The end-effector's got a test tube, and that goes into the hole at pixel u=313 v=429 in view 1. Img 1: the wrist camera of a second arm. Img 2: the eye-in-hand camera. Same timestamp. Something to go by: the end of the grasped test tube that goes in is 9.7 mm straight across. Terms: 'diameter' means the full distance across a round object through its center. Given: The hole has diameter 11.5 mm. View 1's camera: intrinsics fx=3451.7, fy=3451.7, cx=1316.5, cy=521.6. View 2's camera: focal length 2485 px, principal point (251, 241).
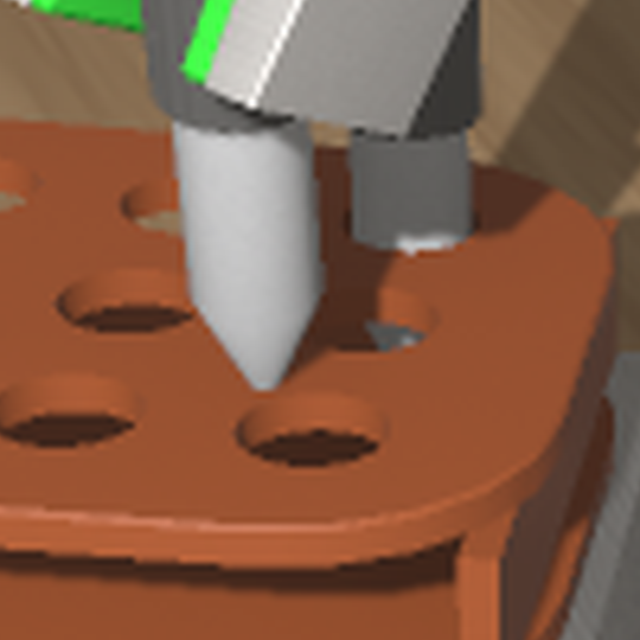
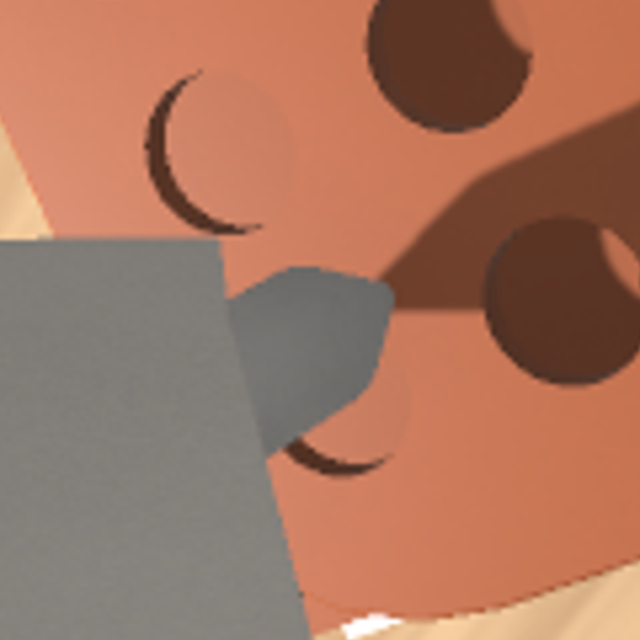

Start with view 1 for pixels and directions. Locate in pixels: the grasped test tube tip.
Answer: (265, 380)
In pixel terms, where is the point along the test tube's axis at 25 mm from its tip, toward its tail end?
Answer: (240, 107)
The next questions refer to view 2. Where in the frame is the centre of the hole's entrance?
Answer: (332, 397)
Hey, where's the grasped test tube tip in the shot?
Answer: (378, 297)
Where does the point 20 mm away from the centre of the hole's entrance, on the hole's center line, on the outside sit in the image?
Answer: (212, 482)
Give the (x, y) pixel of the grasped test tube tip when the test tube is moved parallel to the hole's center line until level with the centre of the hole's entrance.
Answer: (380, 296)
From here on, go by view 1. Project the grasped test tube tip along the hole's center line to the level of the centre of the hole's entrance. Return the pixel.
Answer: (265, 384)
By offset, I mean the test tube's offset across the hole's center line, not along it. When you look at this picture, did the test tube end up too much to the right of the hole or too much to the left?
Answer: left
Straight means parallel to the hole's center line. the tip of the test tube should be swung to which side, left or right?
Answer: left
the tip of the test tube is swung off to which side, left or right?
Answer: right
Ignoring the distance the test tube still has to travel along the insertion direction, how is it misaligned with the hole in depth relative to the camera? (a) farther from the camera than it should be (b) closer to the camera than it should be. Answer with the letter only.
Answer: a
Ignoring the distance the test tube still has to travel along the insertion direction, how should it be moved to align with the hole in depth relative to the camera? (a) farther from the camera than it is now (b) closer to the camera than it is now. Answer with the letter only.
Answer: b
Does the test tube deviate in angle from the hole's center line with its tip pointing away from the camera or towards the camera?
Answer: Away
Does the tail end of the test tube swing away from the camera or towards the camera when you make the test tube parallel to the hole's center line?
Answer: Away
